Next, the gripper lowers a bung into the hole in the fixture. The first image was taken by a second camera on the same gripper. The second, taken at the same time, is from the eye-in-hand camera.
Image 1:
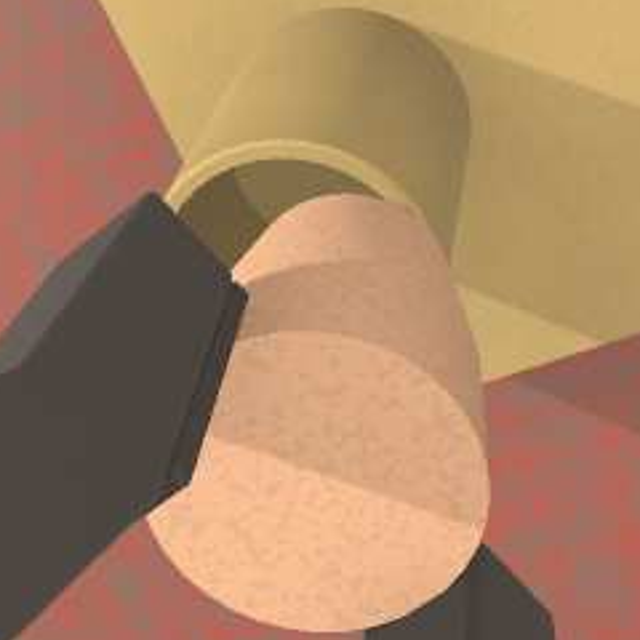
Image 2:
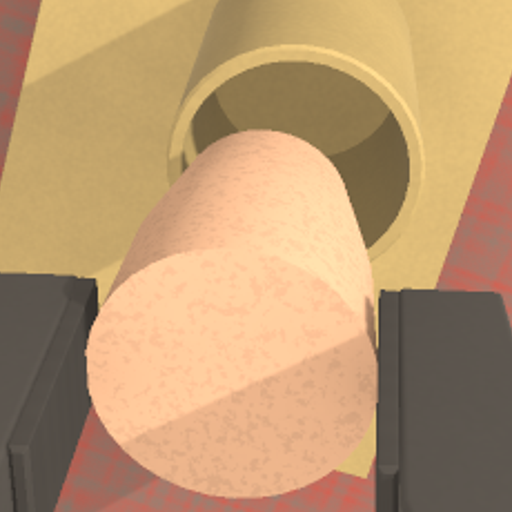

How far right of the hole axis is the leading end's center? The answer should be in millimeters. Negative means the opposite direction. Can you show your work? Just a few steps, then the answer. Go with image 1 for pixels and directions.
Leading end at (349, 286), hole at (291, 282)
Gap along the axis ≈ 0.6 mm
Pushed straight in, it lands at (350, 283)
Its miss has a component of 56.5 px right
Scale that way ≈ 11.44 px/mm
Offset = 56.5 / 11.44 = 4.9 mm
So: +4.9
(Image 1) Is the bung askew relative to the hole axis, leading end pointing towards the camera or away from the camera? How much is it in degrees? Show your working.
If it were straight, the bung would be seen about 29° from end-on
It's seen about 28° from end-on
Its back end leans 29 - 28 = 1° towards the camera, so its leading end points away from the camera
So: 1° away
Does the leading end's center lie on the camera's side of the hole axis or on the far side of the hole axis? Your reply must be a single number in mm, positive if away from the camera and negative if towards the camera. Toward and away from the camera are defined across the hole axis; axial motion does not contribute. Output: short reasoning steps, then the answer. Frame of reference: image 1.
Image 1: leading end at (349, 286), hole at (291, 282)
Image 2: leading end at (263, 207), hole at (294, 168)
Let g be the gap along the axis, d the offset away from image 1's camera, and s the offset to the right in image 1
s ≈ 4.9 mm
In image 1 it looks -1.4 mm out along the axis: 0.49 g + 0.87 d - 0.03 s = -1.4
In image 2 it looks 4.3 mm out along the axis: 0.41 g - 0.71 d + 0.58 s = 4.3
Solving: g = 0.5 mm, d = -1.7 mm
So: -1.7
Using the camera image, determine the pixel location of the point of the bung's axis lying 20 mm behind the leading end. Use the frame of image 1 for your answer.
(326, 409)
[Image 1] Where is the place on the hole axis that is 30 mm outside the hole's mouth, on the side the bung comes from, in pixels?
(220, 481)
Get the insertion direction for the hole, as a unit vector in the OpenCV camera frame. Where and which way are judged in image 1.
[0.15, -0.36, 0.92]
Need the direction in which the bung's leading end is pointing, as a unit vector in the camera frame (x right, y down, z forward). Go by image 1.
[0.10, -0.35, 0.93]
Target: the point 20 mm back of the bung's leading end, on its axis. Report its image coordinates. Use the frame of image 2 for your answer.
(243, 311)
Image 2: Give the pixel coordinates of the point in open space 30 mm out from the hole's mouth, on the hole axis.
(277, 318)
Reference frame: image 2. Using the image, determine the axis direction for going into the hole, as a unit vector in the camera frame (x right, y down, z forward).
[0.08, -0.32, 0.94]
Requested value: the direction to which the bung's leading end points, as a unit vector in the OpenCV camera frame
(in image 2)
[0.10, -0.35, 0.93]
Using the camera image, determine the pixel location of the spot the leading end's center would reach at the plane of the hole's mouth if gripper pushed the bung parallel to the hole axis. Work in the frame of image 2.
(264, 204)
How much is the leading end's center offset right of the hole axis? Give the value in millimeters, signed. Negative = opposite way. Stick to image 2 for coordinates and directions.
-2.6
